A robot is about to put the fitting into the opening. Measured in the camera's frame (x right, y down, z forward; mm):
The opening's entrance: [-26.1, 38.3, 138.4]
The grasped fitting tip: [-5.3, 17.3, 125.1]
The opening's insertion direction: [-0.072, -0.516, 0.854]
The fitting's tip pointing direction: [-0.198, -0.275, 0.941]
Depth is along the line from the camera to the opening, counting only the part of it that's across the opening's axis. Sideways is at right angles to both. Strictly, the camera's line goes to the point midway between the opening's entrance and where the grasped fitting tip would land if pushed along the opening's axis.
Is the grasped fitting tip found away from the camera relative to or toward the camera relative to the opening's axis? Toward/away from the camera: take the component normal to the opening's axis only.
Toward

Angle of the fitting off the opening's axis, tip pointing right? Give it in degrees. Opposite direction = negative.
-6.1

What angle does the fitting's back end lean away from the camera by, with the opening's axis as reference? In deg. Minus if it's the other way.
-15.3

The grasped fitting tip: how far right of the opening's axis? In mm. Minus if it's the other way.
18
